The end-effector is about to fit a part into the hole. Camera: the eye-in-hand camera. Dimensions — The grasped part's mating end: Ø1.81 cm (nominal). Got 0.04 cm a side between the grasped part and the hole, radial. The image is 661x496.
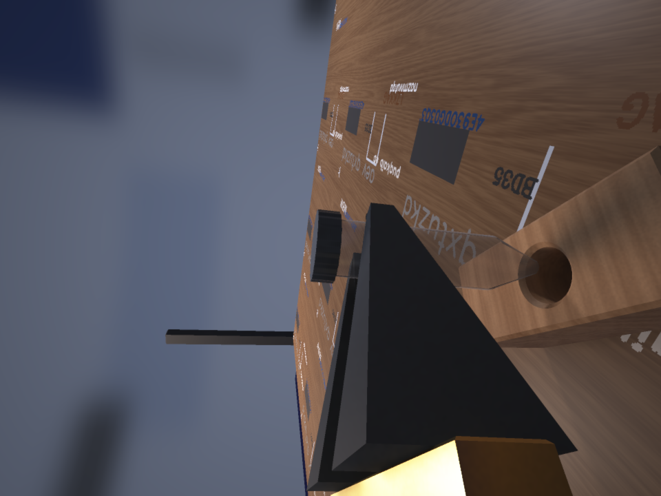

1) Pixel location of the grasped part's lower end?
(534, 267)
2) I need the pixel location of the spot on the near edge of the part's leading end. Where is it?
(539, 267)
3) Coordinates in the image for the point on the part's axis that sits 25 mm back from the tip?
(464, 260)
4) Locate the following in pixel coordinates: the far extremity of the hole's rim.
(521, 273)
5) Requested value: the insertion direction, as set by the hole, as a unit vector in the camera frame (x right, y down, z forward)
[0.98, 0.07, 0.21]
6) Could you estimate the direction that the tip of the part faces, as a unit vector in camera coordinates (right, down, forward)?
[0.99, 0.10, 0.11]
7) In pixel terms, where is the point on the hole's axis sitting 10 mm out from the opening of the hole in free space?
(516, 273)
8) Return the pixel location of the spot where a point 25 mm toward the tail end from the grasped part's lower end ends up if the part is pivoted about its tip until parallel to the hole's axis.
(467, 263)
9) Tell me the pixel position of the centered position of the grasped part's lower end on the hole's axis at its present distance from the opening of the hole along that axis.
(538, 274)
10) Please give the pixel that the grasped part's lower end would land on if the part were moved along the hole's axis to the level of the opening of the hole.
(538, 267)
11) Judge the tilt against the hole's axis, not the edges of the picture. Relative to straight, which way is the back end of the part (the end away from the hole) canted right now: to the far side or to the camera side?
Far side
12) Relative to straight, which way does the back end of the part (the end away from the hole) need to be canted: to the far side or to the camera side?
Camera side
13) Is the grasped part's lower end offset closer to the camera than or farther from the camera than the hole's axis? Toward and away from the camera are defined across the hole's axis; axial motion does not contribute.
farther
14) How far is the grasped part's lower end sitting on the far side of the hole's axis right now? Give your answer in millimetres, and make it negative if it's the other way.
1.8
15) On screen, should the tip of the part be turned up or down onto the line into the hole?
up
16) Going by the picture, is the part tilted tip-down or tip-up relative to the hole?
tip-down
